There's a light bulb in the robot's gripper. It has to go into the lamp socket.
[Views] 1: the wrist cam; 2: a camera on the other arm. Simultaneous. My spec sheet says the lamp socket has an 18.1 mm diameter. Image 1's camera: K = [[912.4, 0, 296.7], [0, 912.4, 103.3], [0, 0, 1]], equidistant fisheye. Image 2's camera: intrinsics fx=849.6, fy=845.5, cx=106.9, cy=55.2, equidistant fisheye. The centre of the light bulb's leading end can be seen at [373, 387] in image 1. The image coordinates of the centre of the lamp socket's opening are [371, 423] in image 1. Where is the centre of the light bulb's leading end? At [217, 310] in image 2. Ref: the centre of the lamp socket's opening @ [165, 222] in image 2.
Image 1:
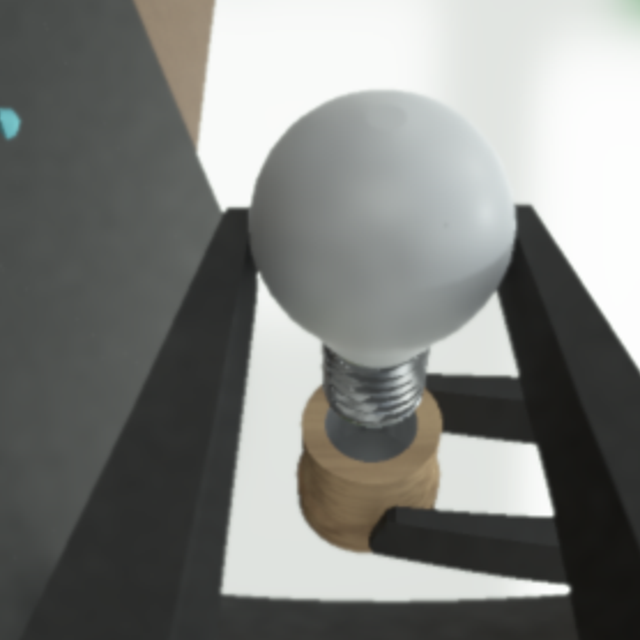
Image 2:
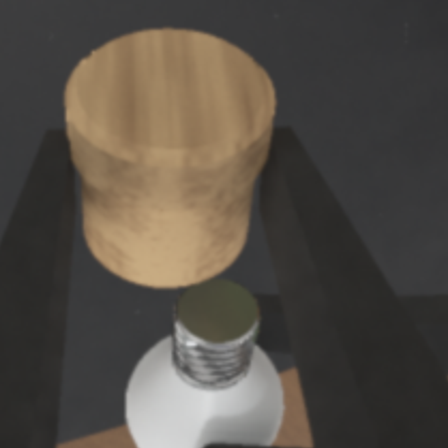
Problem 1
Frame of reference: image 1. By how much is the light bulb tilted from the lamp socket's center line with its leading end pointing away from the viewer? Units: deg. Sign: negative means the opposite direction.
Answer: 0
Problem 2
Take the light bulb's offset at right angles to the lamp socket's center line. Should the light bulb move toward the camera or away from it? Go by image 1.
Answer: away
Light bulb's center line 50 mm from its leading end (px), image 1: [384, 153]
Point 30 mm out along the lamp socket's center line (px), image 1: [376, 326]
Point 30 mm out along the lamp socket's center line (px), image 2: [161, 322]
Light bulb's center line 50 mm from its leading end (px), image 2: [201, 427]
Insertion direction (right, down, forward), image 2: [-0.02, -0.79, -0.61]
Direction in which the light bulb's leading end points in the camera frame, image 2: [-0.02, -0.79, -0.61]
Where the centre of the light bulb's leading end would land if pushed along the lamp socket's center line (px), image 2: [229, 217]
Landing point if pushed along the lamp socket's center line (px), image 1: [368, 470]
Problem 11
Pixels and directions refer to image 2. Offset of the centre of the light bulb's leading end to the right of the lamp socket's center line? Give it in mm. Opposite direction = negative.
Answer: 10.6
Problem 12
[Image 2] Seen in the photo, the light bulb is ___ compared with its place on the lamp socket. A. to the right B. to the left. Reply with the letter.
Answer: A
